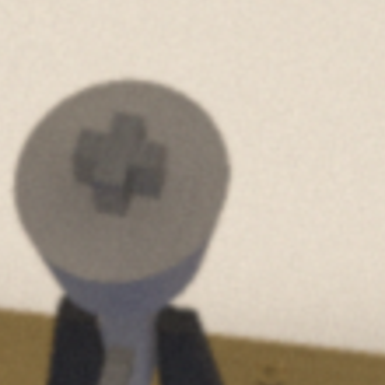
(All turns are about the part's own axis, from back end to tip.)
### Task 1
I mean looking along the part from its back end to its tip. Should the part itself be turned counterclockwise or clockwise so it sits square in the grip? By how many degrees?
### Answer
6.2° clockwise

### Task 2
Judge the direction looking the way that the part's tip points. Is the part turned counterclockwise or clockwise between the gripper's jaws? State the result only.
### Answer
counterclockwise

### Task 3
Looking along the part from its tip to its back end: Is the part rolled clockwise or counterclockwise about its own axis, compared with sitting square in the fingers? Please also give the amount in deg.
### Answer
6.2° clockwise
